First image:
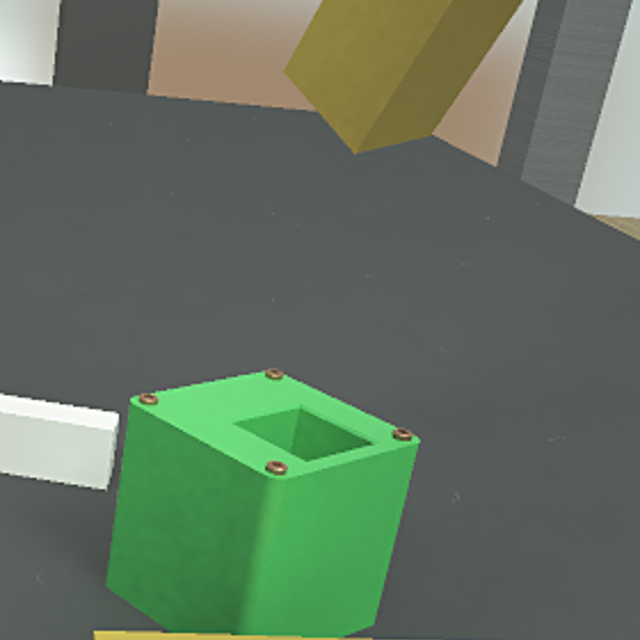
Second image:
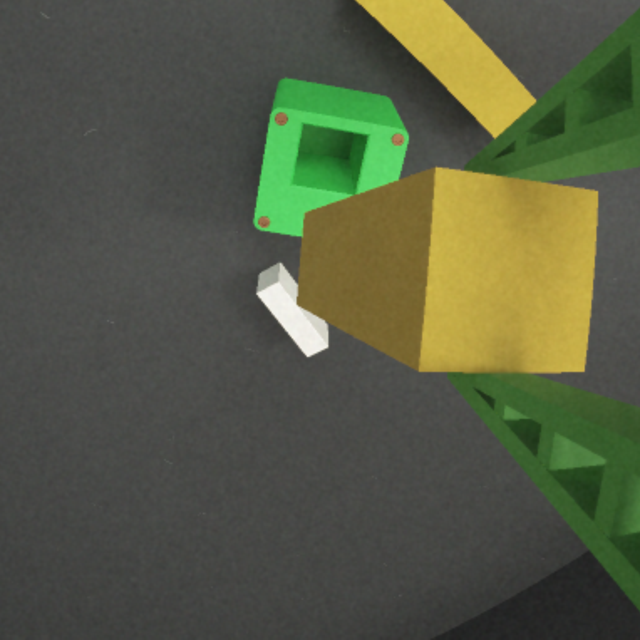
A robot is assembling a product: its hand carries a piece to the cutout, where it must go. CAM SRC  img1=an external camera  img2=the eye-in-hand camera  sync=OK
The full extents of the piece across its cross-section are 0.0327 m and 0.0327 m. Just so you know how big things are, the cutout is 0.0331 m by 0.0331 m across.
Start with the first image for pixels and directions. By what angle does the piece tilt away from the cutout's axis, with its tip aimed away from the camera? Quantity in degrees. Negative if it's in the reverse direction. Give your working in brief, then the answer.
If it were straight, the piece would be seen about 83° from end-on
It's seen about 60° from end-on
Its back end leans 83 - 60 = 23° toward the camera, so its tip points away from the camera
Final answer: 23
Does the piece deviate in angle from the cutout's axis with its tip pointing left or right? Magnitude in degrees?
left, 19 degrees
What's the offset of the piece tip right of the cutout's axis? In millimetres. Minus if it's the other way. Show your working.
Tip at [357, 104], cutout at [303, 431]
Gap along the axis ≈ 99.4 mm
Pushed straight in, it lands at [292, 430]
Its miss has a component of 10.1 px left
Scale that way ≈ 3.19 px/mm
Offset = 10.1 / 3.19 = 3.2 mm
Final answer: -3.2
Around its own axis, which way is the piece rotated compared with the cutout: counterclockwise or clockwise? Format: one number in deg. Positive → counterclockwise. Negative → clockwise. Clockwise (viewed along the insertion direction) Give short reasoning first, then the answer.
Across its tip, its midline runs from [322, 64] to [393, 144]
Matched to the cutout, that would run from [324, 64] to [391, 144]
So it's rolled about 3° counterclockwise
Final answer: 3
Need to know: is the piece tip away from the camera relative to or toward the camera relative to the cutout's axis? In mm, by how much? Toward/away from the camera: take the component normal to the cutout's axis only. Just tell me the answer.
toward, 1.5 mm
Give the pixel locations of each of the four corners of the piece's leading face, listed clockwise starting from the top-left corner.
[283, 71], [360, 58], [430, 135], [354, 153]
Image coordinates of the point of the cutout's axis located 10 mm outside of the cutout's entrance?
[309, 401]
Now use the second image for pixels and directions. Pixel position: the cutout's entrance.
[329, 161]
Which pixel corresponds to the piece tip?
[345, 262]
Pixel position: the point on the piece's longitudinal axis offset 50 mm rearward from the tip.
[388, 266]
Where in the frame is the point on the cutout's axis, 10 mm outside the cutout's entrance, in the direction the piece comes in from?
[330, 168]
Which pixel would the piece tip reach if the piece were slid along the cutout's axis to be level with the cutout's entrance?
[335, 164]
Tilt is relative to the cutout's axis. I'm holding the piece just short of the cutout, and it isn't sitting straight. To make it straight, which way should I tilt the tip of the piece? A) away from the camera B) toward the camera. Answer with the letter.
B
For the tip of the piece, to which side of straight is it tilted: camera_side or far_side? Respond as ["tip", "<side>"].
["tip", "far_side"]
